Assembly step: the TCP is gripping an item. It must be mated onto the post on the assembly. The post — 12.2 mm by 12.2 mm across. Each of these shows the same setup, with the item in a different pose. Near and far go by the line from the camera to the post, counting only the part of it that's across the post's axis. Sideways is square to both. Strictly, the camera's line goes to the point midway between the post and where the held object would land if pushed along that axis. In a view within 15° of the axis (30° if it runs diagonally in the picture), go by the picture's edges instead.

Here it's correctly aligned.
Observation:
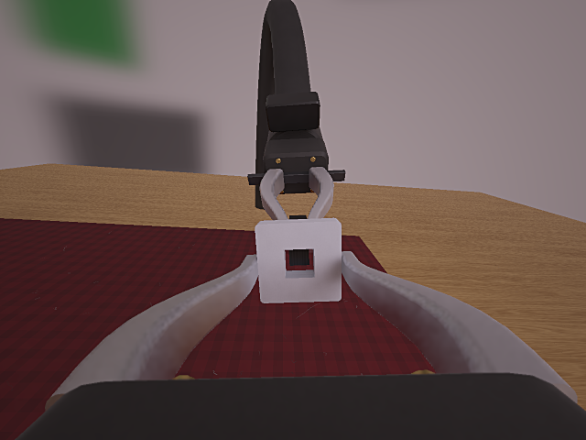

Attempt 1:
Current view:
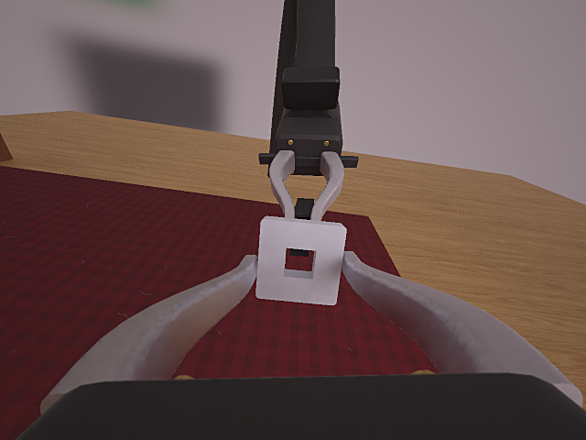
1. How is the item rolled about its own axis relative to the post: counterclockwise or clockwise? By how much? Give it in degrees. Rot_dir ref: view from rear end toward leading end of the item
clockwise, 3°

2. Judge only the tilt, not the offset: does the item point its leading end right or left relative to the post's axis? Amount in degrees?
left, 3°
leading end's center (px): (299, 257)
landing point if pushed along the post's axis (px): (300, 249)

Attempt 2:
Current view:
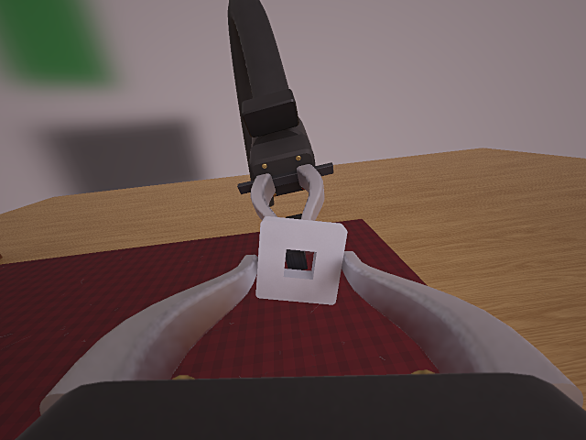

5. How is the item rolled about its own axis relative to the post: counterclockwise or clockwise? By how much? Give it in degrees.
clockwise, 18°

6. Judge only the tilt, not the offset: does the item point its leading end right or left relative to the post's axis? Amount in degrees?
0°
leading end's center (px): (299, 257)
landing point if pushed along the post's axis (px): (299, 254)

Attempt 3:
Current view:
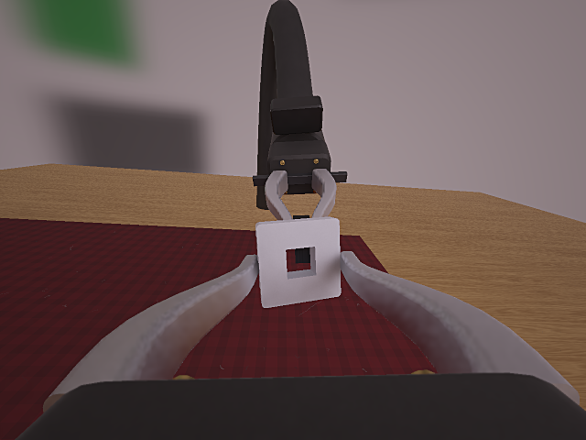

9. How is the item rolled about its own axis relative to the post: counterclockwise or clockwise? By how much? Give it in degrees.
0°

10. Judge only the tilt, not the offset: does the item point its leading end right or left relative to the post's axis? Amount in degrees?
left, 14°
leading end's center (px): (296, 257)
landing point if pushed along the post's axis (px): (296, 252)

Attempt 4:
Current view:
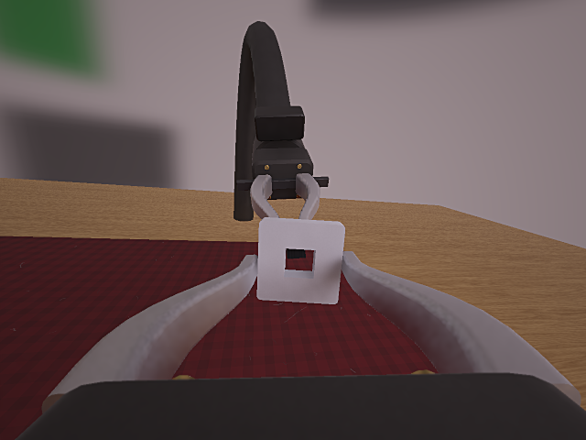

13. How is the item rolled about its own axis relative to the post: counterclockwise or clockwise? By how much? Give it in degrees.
clockwise, 6°

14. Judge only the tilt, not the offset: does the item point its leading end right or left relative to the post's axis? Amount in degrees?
right, 8°
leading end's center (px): (299, 257)
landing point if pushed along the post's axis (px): (296, 251)

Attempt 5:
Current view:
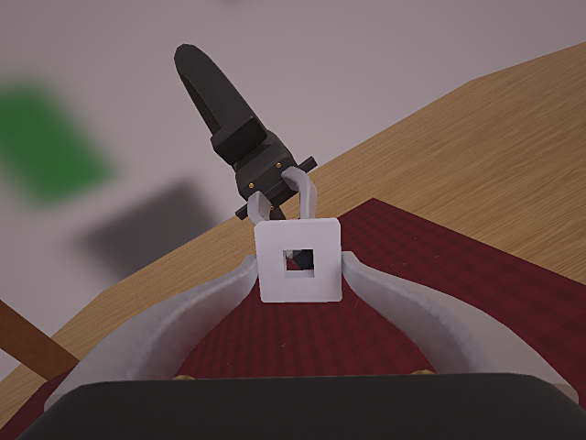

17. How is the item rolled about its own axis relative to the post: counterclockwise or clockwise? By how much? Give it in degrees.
clockwise, 32°

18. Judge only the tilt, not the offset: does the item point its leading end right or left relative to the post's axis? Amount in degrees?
right, 4°
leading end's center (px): (299, 257)
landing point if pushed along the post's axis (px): (299, 255)
